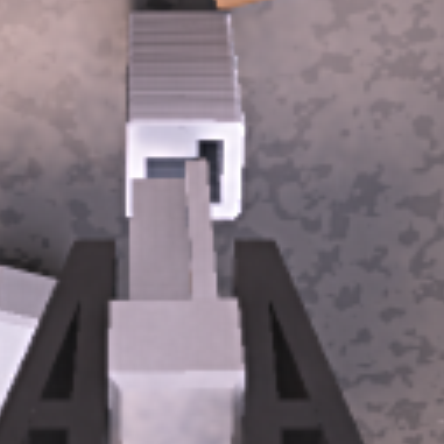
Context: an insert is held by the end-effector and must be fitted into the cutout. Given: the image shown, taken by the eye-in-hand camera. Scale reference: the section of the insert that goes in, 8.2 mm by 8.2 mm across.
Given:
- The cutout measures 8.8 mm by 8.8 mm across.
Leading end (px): (168, 191)
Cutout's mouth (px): (183, 172)
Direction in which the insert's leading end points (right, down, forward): [-0.02, -0.51, 0.86]
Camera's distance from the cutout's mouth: 14.9 cm
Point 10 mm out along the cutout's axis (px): (186, 225)
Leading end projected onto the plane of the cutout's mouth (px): (167, 160)

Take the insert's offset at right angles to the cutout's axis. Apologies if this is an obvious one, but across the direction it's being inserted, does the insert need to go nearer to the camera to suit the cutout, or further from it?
further

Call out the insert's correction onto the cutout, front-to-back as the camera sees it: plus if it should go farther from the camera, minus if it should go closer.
+1.8 mm

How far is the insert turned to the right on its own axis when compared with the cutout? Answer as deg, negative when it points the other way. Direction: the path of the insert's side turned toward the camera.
-1
